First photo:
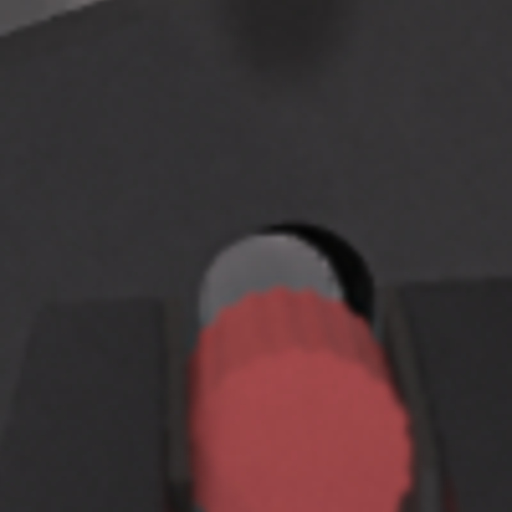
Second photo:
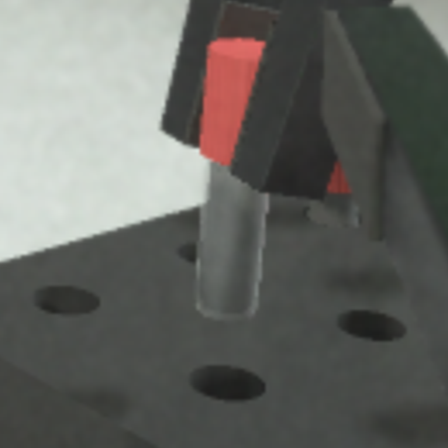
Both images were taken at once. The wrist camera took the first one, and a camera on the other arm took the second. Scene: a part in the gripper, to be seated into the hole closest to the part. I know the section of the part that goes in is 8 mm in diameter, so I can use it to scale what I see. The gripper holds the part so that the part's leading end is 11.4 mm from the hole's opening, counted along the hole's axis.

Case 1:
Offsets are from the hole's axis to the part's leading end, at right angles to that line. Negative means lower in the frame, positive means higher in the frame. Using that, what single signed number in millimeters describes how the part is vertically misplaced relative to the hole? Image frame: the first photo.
+3 mm
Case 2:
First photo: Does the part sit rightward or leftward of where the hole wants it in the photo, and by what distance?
Leftward, 2 mm
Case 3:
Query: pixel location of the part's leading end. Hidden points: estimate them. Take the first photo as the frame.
(269, 300)
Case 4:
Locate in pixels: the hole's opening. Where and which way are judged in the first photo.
(294, 304)
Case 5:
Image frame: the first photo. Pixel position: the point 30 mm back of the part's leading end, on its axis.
(295, 432)
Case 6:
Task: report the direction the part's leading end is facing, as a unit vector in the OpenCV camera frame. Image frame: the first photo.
[-0.02, -0.15, 0.99]
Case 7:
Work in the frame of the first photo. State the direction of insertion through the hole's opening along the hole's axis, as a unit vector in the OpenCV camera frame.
[-0.02, -0.15, 0.99]
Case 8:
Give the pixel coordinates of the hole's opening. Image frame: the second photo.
(226, 382)
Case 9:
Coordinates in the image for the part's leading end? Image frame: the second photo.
(224, 309)
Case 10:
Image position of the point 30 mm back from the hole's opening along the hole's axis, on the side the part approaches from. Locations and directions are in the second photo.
(248, 164)
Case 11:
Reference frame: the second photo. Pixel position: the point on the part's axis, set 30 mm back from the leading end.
(246, 83)
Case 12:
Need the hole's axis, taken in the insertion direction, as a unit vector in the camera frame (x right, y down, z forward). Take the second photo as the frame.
[-0.07, 0.98, 0.19]
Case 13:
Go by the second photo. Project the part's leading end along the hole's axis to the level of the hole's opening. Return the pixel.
(216, 392)
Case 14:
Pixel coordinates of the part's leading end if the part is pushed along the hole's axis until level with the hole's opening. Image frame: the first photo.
(262, 262)
